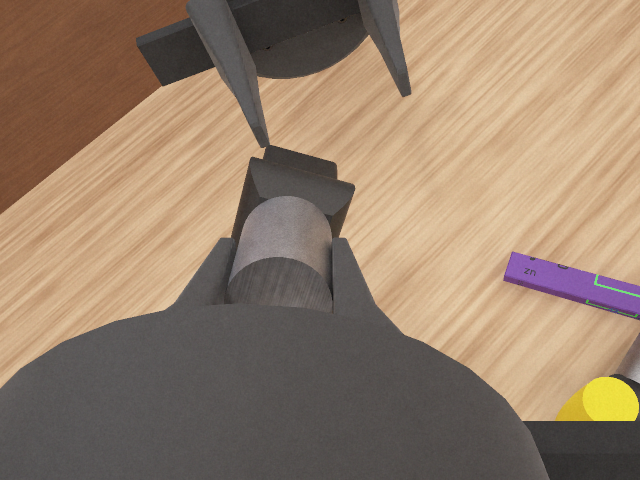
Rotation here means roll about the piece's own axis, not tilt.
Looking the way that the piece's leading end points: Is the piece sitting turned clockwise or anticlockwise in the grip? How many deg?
16° clockwise

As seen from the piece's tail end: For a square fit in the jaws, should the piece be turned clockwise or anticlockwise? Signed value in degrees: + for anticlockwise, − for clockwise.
16

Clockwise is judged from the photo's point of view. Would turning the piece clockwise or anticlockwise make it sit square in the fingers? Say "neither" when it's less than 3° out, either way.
anticlockwise
